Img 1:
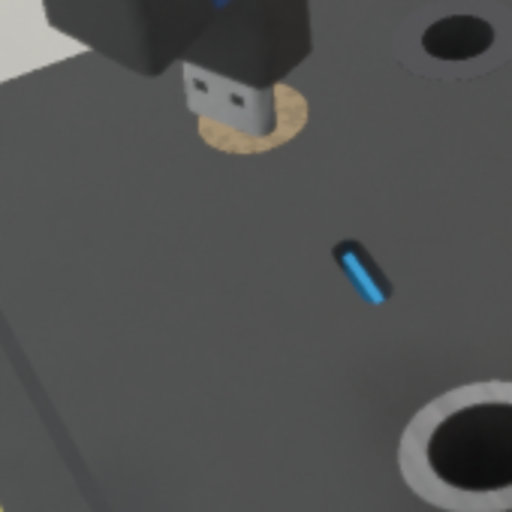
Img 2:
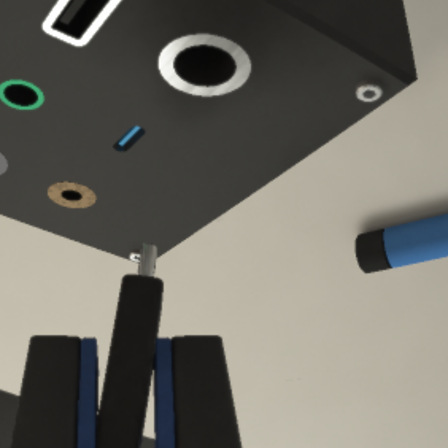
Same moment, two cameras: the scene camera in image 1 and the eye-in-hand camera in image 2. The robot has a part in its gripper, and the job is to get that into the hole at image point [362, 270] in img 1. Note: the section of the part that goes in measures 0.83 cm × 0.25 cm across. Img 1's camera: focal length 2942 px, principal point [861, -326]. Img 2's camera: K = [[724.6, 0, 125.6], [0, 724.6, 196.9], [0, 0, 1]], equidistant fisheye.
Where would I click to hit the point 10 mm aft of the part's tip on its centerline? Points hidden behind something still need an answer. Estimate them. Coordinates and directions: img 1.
[221, 16]
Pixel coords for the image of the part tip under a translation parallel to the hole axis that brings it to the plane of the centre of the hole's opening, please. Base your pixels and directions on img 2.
[159, 163]
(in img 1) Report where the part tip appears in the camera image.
[232, 117]
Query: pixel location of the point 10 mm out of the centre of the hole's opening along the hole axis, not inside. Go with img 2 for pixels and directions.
[122, 188]
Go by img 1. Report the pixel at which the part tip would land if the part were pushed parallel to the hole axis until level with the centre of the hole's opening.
[259, 285]
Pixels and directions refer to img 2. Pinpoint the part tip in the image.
[149, 254]
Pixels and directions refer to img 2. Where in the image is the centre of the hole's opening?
[128, 139]
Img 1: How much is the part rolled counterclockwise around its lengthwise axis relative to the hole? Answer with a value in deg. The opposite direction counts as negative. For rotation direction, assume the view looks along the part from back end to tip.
29
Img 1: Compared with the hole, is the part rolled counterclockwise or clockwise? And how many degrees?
counterclockwise, 29°
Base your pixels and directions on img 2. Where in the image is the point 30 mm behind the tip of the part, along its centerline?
[120, 430]
